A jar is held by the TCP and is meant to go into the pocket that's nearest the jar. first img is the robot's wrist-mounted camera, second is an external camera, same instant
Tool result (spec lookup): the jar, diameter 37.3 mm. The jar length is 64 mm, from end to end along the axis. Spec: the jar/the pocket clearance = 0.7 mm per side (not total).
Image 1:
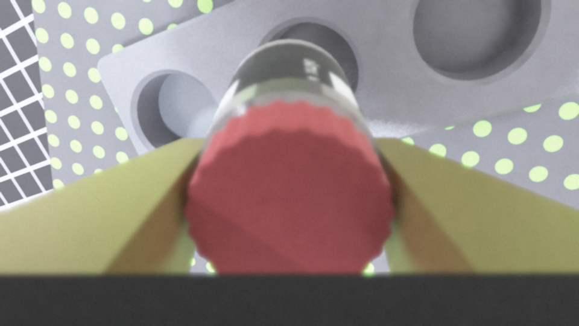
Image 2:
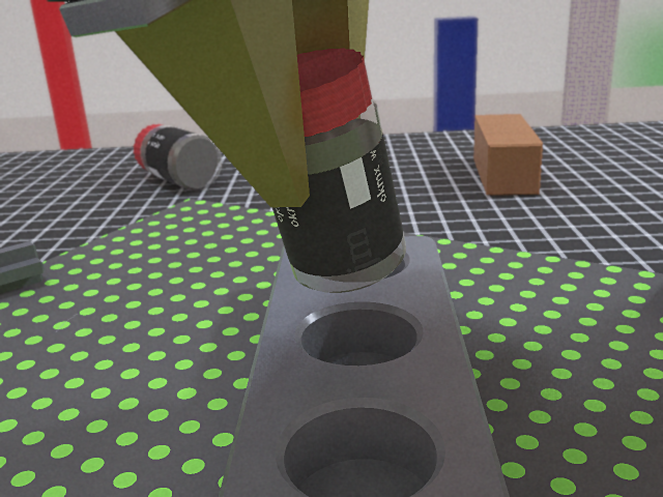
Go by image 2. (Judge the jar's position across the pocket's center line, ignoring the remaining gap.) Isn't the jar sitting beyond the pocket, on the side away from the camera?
Yes

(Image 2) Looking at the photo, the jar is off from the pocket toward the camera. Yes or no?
No

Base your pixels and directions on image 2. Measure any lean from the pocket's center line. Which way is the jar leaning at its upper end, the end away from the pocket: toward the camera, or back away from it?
Toward the camera

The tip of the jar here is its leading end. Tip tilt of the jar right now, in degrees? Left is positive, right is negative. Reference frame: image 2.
-10°

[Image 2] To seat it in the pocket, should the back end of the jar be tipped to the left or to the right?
right

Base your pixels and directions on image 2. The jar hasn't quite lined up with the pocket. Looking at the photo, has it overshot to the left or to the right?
It has overshot to the left.
